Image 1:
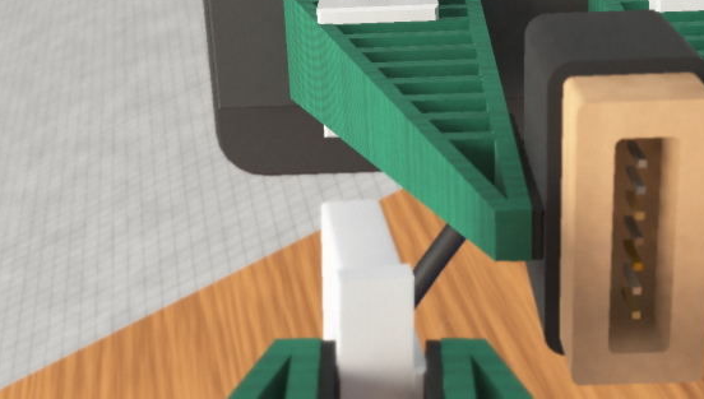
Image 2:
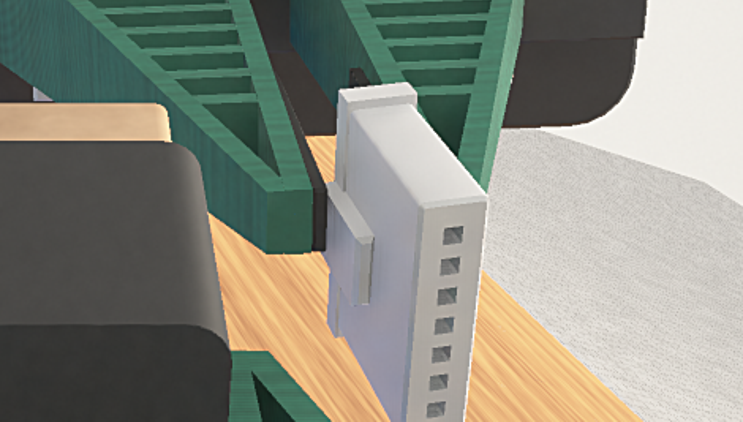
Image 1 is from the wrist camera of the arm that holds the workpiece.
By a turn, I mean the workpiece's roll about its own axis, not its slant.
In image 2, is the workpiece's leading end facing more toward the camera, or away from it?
Toward
